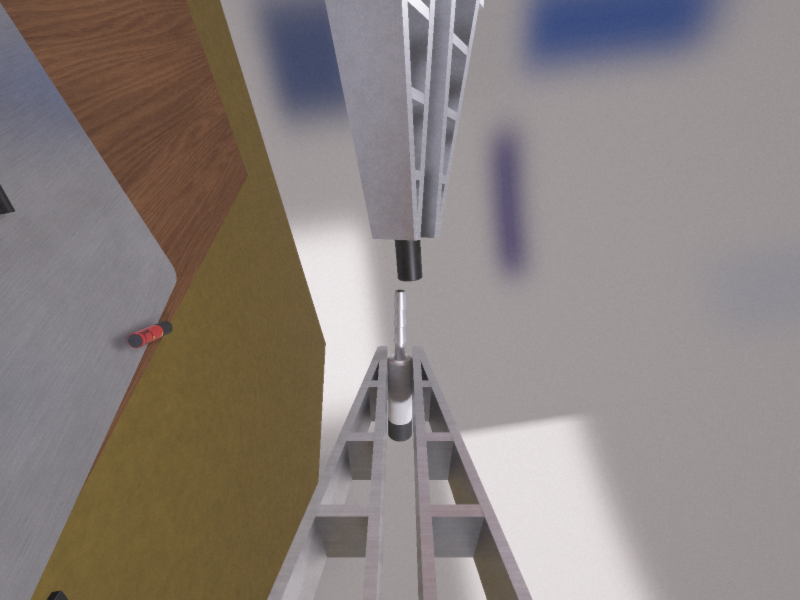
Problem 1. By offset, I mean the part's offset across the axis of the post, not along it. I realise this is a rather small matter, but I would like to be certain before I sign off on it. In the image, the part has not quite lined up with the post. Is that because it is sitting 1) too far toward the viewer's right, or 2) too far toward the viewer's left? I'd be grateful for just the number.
1
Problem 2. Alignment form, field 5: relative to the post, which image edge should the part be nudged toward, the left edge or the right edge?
Left edge
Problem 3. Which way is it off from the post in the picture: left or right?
Right
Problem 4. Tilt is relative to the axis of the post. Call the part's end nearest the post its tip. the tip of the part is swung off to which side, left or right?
right
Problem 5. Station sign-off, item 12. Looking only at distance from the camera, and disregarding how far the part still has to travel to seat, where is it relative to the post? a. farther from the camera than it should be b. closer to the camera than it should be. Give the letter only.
a
